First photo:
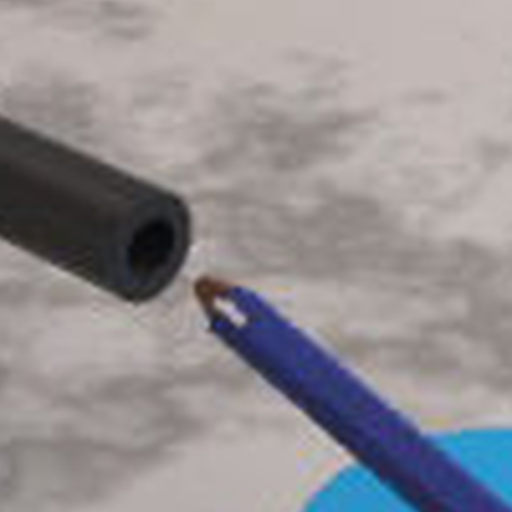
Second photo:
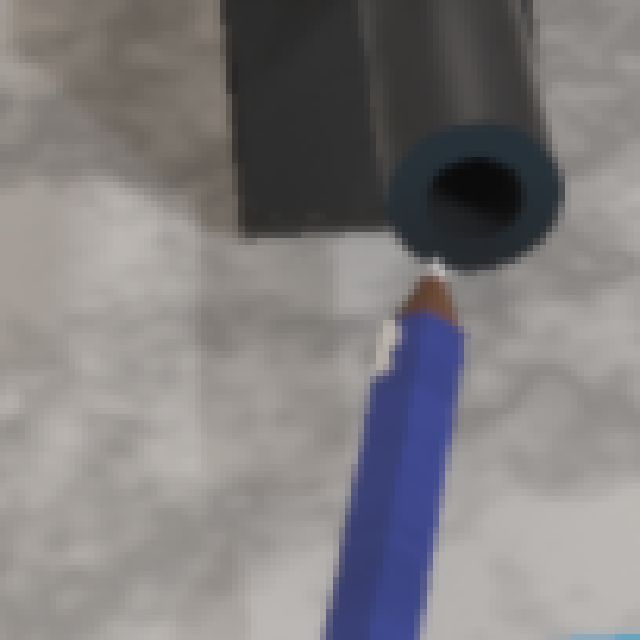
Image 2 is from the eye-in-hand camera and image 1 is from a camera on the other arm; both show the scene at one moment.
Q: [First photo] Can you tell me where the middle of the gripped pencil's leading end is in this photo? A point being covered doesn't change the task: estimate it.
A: (190, 275)
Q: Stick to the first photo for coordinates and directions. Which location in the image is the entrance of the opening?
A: (150, 247)
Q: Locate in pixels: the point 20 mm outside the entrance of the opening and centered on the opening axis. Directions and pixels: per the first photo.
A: (265, 301)
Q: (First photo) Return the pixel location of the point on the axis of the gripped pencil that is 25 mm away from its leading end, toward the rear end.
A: (308, 377)
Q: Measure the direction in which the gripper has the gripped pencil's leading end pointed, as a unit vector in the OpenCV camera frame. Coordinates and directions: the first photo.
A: [-0.51, -0.54, 0.67]
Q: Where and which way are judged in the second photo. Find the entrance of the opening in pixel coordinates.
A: (474, 199)
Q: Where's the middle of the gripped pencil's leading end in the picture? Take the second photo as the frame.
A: (436, 264)
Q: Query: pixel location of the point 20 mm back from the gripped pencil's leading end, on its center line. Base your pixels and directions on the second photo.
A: (405, 448)
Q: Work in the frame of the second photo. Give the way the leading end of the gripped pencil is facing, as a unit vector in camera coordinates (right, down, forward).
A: [0.19, -0.65, 0.73]
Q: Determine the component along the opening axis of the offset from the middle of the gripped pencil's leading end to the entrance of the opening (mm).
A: 11
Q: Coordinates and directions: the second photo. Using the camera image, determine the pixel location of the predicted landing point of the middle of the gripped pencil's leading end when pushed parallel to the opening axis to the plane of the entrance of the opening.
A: (423, 182)
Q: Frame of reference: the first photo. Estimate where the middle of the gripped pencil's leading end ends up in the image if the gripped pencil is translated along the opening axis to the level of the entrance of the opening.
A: (126, 244)
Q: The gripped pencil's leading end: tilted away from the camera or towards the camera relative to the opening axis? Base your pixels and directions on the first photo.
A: Away
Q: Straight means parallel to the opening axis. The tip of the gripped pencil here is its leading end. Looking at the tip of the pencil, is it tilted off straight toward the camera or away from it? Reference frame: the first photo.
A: Away
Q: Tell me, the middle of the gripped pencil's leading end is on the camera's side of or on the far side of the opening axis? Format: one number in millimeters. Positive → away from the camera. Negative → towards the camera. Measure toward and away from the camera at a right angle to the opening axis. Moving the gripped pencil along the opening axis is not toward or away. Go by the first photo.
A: -5
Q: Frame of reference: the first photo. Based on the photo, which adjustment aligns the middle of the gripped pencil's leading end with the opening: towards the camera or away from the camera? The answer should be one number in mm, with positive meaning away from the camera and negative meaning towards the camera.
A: 5
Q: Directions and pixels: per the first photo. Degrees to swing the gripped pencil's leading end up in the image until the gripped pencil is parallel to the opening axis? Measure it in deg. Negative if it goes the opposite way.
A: -10.8
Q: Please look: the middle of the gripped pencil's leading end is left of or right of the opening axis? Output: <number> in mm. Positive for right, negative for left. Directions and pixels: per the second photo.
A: -4
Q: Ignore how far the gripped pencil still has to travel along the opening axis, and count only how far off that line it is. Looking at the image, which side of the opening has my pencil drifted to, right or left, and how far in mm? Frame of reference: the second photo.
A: Left, 4 mm
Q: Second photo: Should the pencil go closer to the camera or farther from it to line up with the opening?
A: Farther
